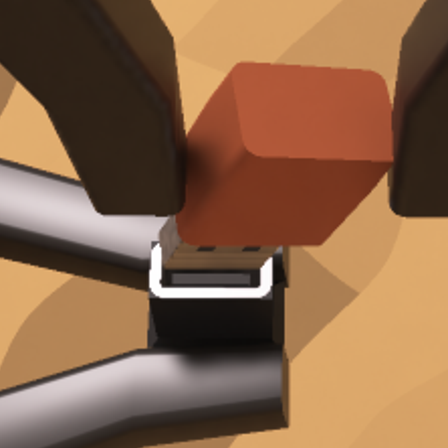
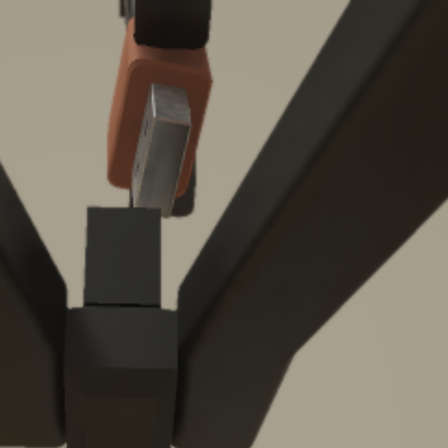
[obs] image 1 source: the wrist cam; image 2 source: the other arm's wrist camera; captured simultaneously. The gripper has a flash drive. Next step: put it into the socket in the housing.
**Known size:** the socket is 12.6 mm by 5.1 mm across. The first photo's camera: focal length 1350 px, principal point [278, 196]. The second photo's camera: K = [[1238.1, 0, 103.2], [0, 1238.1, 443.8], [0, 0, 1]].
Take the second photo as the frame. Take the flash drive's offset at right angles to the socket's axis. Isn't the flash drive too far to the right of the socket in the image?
Yes
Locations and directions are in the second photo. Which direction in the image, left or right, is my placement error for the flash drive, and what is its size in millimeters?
Right, 4.2 mm
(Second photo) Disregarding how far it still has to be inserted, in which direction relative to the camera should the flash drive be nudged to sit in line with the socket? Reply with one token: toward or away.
toward
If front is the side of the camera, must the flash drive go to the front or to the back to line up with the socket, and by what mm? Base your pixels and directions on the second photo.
To the front, 0.8 mm.
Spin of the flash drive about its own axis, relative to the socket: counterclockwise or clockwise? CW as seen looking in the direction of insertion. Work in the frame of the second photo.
counterclockwise
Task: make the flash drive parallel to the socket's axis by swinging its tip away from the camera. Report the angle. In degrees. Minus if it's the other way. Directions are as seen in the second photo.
22
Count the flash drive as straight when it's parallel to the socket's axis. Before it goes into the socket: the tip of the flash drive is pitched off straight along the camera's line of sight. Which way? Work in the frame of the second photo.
Toward the lens
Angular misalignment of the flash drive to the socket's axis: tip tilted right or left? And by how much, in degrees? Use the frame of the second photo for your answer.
2° right
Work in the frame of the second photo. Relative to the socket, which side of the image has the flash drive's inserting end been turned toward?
Right
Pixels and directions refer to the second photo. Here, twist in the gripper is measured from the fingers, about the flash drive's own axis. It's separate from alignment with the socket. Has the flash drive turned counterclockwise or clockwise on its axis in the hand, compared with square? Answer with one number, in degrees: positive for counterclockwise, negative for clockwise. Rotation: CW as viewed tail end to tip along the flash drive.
10
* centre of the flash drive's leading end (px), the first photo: [210, 251]
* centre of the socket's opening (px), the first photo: [211, 269]
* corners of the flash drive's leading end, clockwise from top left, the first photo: [157, 232], [255, 233], [261, 269], [162, 269]
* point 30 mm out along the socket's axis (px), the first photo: [197, 148]
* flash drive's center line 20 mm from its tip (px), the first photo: [273, 168]
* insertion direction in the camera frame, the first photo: [0.00, 0.47, 0.88]
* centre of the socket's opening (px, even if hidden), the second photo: [123, 256]
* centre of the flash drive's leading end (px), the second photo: [162, 169]
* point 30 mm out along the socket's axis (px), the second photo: [127, 73]
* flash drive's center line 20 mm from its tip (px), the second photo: [156, 109]
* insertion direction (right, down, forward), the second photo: [-0.03, 0.83, -0.55]
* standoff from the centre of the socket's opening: 14.2 mm
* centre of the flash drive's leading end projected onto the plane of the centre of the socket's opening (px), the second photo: [162, 262]
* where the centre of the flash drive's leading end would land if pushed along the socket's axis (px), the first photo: [215, 301]
